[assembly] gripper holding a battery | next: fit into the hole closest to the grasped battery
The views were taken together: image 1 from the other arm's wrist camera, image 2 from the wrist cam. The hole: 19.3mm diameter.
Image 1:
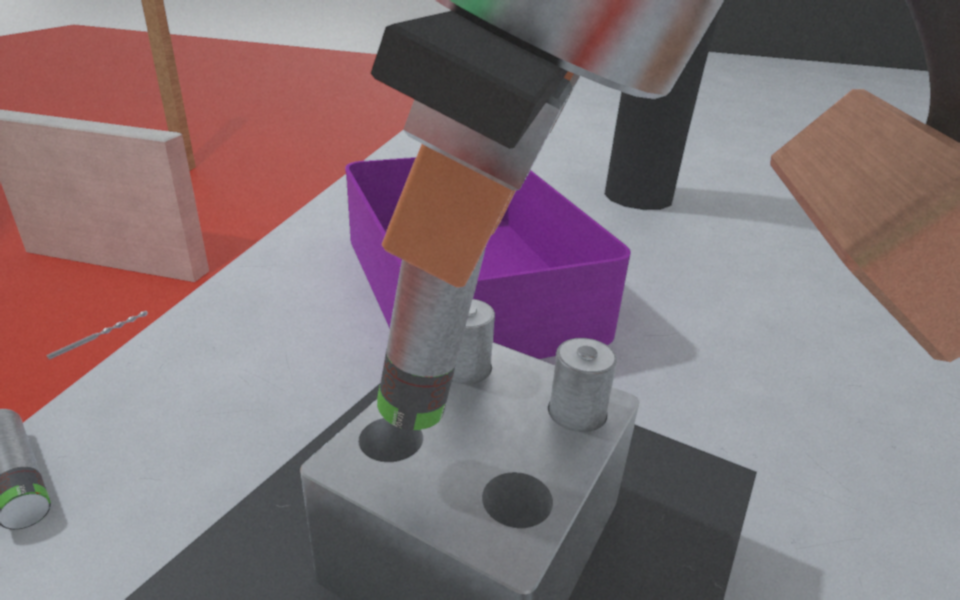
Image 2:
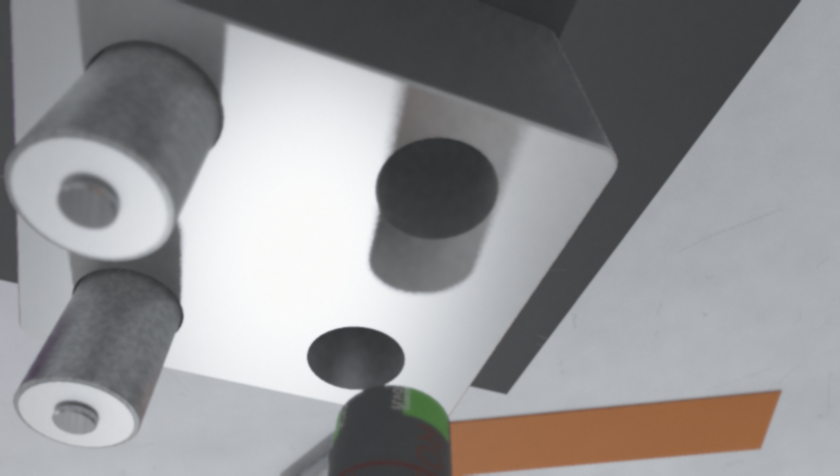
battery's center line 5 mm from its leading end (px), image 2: (392, 450)
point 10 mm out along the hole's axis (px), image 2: (352, 402)
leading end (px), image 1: (410, 407)
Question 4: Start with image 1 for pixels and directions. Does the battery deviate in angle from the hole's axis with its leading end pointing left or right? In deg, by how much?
left, 9.7°
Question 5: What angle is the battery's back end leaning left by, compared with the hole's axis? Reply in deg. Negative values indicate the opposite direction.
-9.7
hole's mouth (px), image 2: (355, 359)
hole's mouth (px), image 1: (391, 438)
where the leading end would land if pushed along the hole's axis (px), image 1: (411, 461)
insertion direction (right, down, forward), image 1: [-0.05, 0.86, 0.52]
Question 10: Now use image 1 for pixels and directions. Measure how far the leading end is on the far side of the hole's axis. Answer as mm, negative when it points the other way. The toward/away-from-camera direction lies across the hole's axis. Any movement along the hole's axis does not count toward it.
-10
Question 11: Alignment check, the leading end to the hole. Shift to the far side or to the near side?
far side
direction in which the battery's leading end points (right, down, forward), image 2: [0.02, -0.48, 0.88]
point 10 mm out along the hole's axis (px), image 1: (390, 413)
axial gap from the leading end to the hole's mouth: 20 mm
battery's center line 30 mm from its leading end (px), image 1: (430, 315)
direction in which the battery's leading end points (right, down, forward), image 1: [-0.22, 0.84, 0.50]
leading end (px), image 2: (393, 425)
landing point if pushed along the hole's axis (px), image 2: (394, 330)
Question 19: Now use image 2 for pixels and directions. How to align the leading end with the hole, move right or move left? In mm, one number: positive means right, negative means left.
-7
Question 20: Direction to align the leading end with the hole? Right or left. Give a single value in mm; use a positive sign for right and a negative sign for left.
-7
